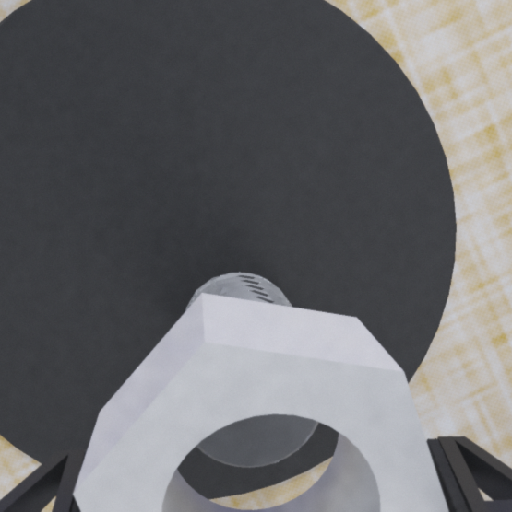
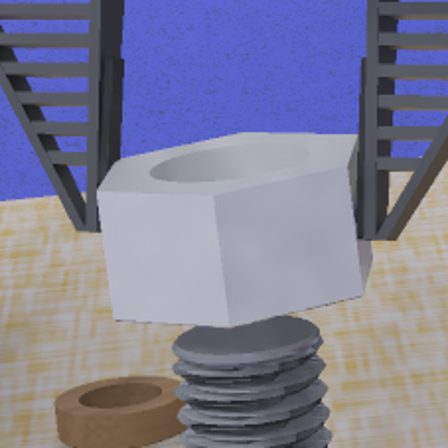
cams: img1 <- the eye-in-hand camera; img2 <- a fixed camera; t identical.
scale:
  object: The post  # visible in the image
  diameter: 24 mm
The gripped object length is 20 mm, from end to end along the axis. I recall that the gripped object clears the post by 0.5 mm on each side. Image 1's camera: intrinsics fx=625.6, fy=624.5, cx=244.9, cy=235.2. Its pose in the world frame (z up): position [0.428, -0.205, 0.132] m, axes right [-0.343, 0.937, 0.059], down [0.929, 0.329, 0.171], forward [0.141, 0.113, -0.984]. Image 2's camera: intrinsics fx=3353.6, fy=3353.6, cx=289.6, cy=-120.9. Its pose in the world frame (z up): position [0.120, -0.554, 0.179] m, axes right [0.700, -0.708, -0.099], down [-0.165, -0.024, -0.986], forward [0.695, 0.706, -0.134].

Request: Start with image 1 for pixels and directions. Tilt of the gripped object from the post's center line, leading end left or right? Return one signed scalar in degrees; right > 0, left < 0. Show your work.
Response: Leading end at (254, 431)
10 mm back along its center line: (262, 468)
If it were straight, that would be at (260, 468)
The difference has a component of 1.9 px right
At about 7.76 px/mm, that's 1.9 / 7.76 = 0.2 mm
Its rear end leans asin(0.2 / 10) = 1° that way, so its leading end points left
Answer: -1

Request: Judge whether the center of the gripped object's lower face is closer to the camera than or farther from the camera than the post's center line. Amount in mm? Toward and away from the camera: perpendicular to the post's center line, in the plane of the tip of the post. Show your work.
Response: Image 1: leading end at (254, 431), post at (251, 401)
Image 2: leading end at (245, 290), post at (245, 334)
Let g be the gap along the axis, d the offset away from image 1's camera, and s the offset to the right in image 1
s ≈ -0.2 mm
In image 1 it looks 4.3 mm out along the axis: 0.42 g + 0.91 d = 4.3
In image 2 it looks 6.7 mm out along the axis: 0.96 g + 0.25 d + 0.08 s = 6.7
Solving: g = 6.6 mm, d = 1.7 mm
Answer: 1.7 mm farther
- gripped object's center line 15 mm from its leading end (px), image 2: (233, 196)
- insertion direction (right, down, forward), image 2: [0.10, 0.99, 0.13]
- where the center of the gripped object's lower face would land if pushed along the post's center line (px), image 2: (249, 331)
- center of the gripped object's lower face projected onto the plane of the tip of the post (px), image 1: (251, 411)
